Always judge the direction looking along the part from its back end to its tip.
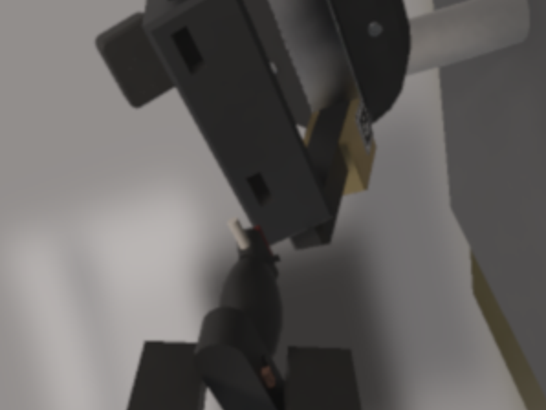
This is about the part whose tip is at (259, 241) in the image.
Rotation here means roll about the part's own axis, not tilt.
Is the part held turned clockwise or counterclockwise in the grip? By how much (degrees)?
counterclockwise, 26 deg
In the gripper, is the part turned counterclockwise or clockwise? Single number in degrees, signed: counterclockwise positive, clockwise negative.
+26
